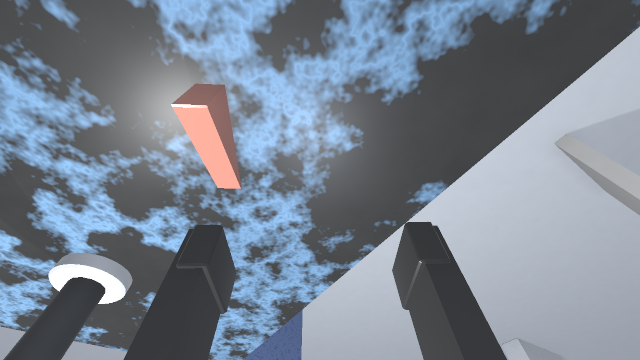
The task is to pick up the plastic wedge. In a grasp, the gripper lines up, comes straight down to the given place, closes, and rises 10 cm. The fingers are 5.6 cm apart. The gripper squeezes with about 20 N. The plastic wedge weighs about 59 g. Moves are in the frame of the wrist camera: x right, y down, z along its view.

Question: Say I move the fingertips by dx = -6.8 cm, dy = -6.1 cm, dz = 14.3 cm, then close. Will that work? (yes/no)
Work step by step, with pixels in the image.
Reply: Open fingertips: (207, 136) and (272, 136)
Their height above the table: 1.6 cm
Way in: a finger hits the plastic wedge at (194, 134).
Answer: no

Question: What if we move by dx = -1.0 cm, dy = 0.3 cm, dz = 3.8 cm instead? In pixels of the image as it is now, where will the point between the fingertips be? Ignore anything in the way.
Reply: (294, 235)

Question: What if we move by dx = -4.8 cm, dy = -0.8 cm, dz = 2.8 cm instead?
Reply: (208, 214)

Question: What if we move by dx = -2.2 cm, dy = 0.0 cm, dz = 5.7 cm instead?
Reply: (276, 222)

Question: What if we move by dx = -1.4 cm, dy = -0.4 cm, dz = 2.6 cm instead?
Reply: (284, 224)
